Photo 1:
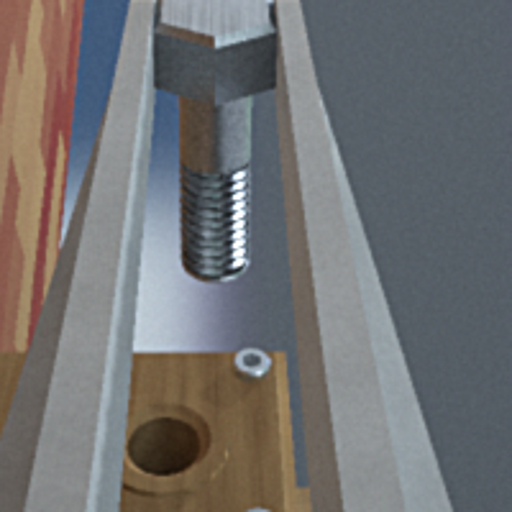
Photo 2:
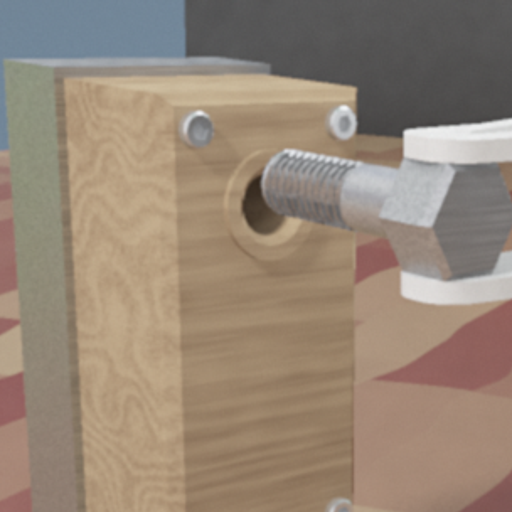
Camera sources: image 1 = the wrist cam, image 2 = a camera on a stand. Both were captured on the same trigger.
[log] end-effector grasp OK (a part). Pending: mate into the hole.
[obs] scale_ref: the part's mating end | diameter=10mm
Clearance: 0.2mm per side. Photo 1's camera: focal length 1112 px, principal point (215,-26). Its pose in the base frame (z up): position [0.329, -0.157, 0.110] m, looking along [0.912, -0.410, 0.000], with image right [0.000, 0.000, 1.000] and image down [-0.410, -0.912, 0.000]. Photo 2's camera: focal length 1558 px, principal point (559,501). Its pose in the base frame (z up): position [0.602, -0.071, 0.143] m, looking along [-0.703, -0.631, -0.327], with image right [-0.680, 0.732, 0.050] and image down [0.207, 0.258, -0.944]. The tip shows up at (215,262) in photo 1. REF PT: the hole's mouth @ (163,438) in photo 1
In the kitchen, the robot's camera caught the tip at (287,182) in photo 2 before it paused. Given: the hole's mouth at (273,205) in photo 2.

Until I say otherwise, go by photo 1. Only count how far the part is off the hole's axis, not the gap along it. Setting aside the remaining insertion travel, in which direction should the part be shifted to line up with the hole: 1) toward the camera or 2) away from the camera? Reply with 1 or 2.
1
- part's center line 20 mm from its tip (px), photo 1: (215,142)
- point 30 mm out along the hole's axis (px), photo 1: (159,265)
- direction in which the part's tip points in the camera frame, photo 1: [0.00, 0.91, 0.41]
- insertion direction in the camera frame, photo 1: [0.00, 0.91, 0.41]
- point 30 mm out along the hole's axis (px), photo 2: (394,232)
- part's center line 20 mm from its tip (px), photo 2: (375,200)
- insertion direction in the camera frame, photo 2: [-0.73, -0.26, 0.63]
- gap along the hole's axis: 20 mm
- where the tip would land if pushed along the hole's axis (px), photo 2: (207,165)
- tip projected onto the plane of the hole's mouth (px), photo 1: (215,371)
